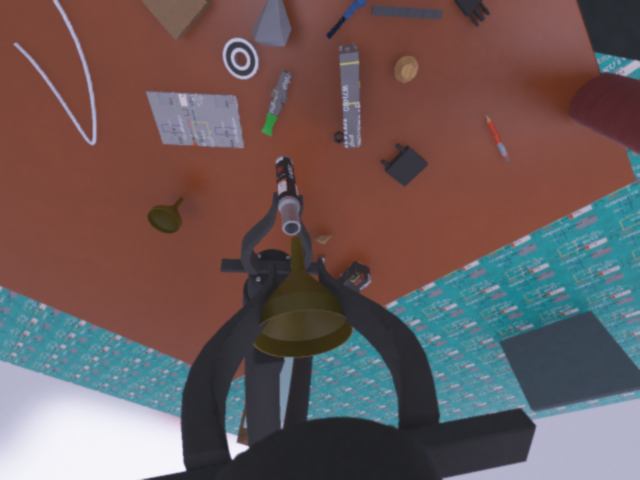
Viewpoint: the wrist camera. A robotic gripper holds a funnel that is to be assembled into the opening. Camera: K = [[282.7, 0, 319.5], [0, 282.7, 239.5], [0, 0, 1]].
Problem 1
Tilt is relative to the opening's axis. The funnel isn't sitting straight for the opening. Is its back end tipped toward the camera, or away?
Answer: Away
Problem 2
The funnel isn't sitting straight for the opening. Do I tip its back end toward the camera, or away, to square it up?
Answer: Toward
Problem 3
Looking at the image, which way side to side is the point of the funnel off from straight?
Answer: Right
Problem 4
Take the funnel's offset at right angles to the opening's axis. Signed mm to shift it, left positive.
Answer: 2.0 mm
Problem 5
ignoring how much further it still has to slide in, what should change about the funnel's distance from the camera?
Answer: make it closer
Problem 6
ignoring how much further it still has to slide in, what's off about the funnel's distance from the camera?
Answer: it's too far
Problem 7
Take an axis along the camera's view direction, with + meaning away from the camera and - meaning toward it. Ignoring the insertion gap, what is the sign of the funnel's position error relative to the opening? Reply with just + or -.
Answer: +
